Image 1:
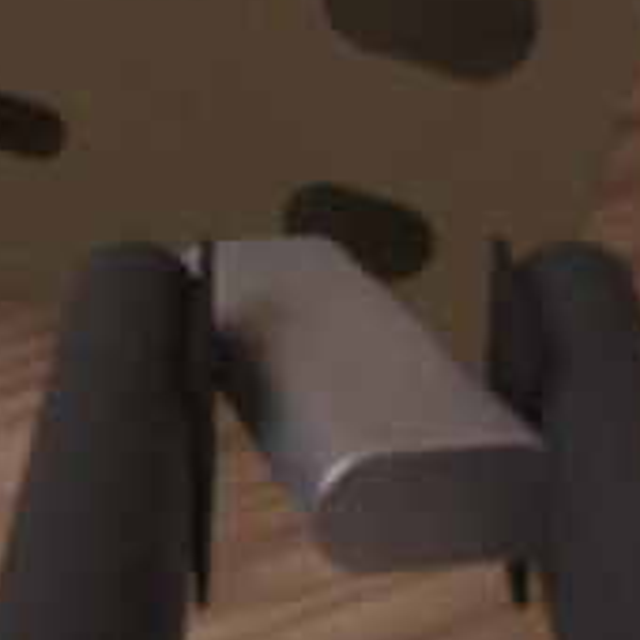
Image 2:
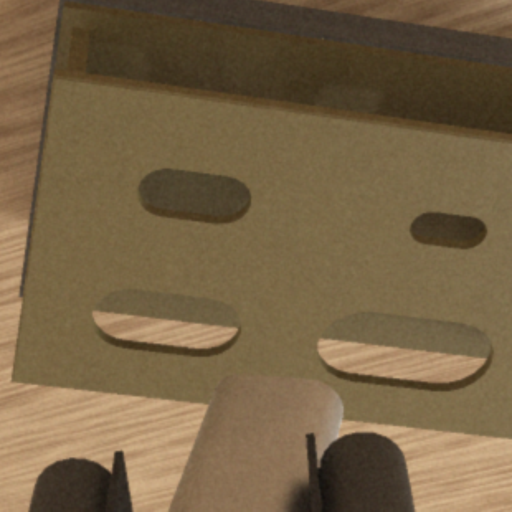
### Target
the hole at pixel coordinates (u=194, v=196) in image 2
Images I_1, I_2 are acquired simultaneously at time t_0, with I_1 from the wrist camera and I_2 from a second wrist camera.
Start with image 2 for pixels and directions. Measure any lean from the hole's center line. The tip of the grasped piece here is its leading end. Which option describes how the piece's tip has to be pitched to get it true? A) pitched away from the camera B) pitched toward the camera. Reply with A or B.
B
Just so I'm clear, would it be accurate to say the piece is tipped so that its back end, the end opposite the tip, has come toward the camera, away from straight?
Yes
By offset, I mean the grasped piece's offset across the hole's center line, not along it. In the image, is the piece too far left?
No
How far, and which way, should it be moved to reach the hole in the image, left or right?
11 mm left
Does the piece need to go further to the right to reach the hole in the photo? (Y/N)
N
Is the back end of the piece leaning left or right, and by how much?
Left, 15°
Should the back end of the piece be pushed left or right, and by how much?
Right, 15°
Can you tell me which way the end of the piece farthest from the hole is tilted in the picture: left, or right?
Left
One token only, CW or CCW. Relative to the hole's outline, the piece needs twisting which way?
CW
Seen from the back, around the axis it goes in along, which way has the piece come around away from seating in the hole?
Counterclockwise
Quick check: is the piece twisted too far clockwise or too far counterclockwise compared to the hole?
counterclockwise
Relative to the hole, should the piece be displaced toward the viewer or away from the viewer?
Toward the viewer
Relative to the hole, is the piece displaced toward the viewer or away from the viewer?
Away from the viewer
